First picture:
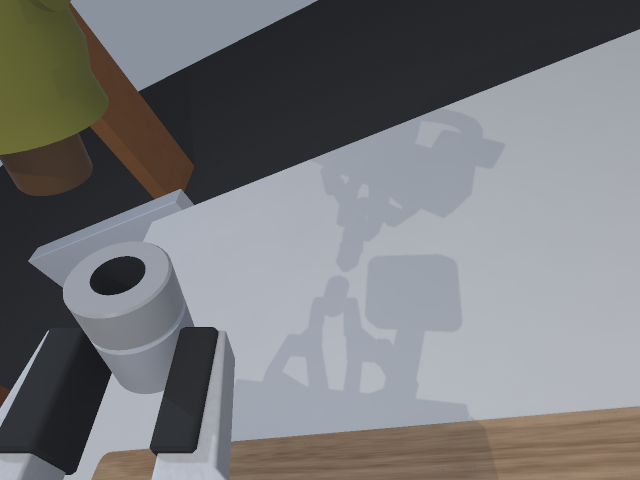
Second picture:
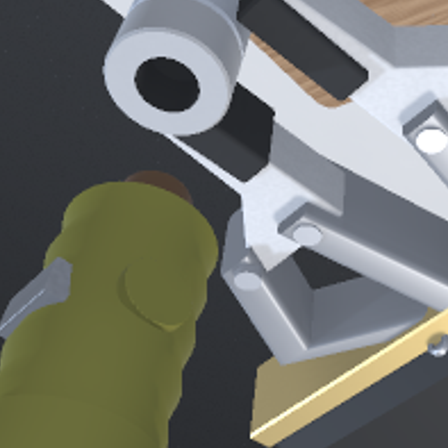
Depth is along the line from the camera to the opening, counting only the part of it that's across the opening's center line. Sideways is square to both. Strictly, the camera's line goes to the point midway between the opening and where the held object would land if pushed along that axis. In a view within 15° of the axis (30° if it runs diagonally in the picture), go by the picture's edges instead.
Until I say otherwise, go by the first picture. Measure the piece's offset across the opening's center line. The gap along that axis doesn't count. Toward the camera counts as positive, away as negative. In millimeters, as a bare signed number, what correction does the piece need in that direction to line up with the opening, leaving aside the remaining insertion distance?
-3.2

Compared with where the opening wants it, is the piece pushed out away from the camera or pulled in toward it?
Pulled in

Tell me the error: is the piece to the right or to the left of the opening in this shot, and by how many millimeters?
To the left, 1.1 millimeters

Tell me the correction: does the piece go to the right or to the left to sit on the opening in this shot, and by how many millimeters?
To the right, 1.1 millimeters
